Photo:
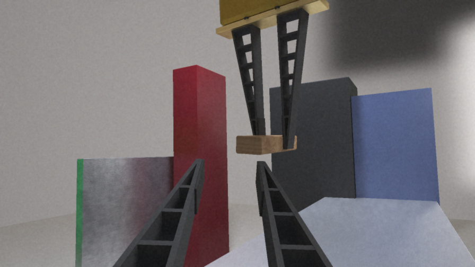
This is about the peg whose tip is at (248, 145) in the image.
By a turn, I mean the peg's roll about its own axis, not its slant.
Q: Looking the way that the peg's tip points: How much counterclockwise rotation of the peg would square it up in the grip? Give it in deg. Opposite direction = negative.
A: -5
